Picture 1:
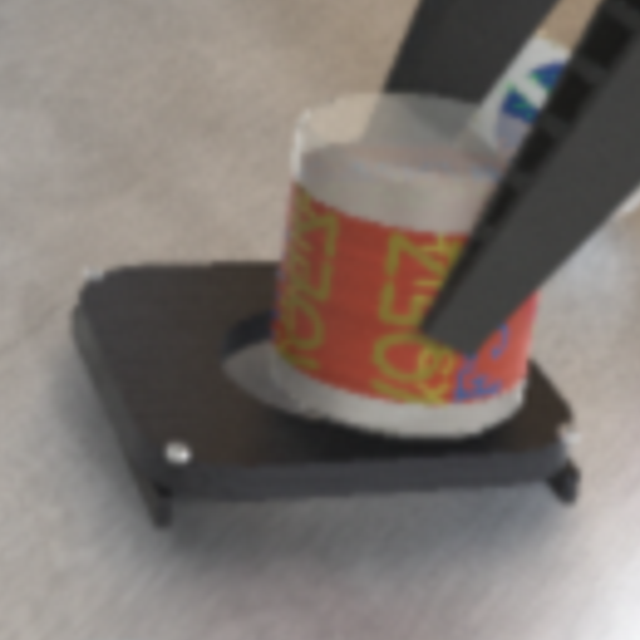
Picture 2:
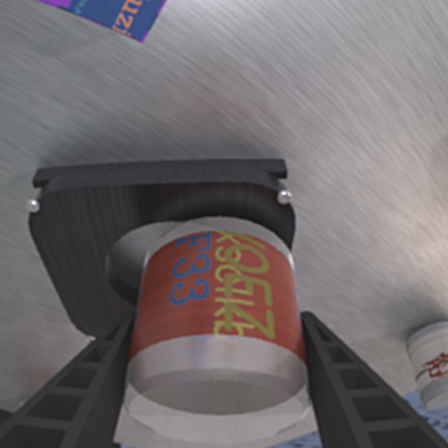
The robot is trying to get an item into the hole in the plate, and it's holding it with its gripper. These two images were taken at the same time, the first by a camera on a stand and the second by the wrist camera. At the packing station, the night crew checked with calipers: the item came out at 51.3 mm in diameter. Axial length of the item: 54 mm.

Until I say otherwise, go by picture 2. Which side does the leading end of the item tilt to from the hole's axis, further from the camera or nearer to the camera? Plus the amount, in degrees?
Further, 1°

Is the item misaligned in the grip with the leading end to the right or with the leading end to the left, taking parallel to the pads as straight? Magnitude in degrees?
Right, 1°

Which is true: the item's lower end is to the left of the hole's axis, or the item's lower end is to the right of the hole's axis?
Right

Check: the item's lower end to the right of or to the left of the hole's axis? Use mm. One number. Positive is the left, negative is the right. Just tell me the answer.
-15

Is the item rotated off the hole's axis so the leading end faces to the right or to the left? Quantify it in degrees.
Right, 3°

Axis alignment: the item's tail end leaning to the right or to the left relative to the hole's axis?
Left

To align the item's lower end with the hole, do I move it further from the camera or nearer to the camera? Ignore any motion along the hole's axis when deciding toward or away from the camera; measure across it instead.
Further
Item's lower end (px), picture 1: x=393, y=385
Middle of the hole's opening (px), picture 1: x=344, y=361
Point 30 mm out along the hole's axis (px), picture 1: x=361, y=229
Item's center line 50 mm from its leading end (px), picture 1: x=428, y=151
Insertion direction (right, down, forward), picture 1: [-0.10, 0.89, 0.45]
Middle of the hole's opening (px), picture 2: x=177, y=275
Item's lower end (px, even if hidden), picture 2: x=218, y=269
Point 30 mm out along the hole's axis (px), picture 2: x=174, y=348
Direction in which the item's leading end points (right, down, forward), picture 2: [0.03, -0.74, 0.67]
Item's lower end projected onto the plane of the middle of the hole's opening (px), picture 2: x=218, y=264
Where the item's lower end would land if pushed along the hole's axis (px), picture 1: x=391, y=395

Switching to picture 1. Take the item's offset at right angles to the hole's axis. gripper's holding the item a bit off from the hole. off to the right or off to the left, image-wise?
to the right

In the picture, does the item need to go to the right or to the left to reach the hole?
It needs to go to the left.

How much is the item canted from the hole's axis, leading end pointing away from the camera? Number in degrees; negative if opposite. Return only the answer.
-3

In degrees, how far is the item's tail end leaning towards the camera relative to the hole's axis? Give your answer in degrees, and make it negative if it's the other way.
-3
